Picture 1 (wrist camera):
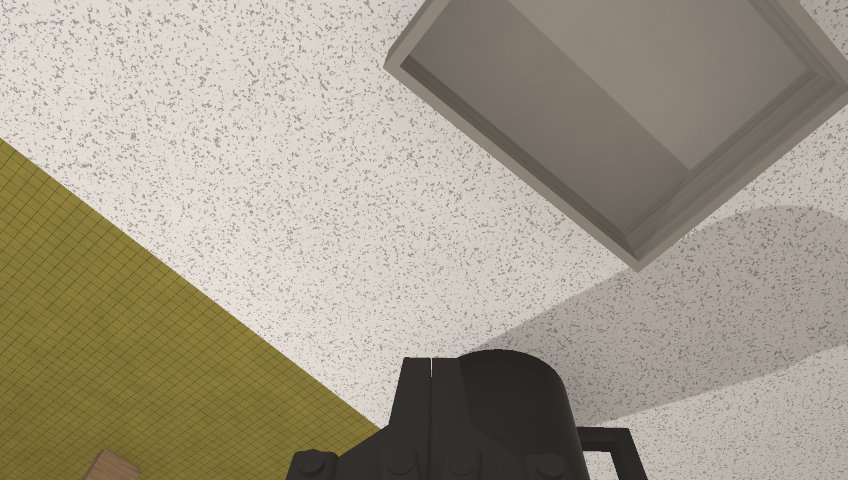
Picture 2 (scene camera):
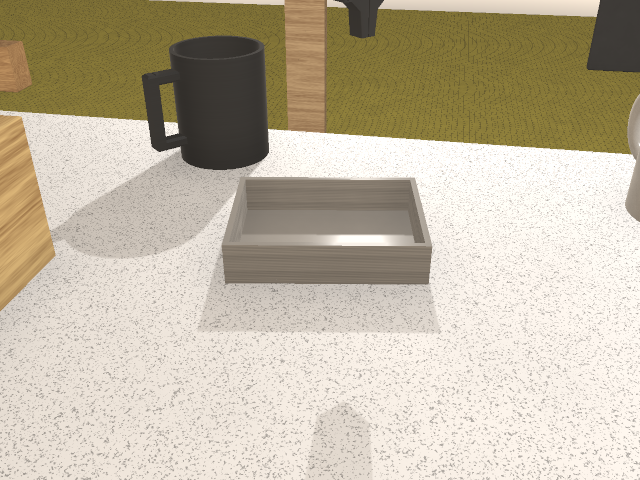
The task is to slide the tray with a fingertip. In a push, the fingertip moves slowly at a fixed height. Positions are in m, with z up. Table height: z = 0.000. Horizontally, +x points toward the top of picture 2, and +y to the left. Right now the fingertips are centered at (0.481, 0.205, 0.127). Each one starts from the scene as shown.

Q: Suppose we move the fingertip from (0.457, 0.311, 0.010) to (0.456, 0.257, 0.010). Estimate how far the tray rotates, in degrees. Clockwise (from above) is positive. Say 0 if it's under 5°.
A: 21

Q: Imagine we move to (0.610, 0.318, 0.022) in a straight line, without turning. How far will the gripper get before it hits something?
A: About 0.113 m

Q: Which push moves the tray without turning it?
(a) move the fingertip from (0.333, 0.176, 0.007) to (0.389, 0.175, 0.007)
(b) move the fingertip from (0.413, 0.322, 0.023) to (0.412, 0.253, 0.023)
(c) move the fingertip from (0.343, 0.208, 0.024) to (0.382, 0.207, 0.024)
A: (b)
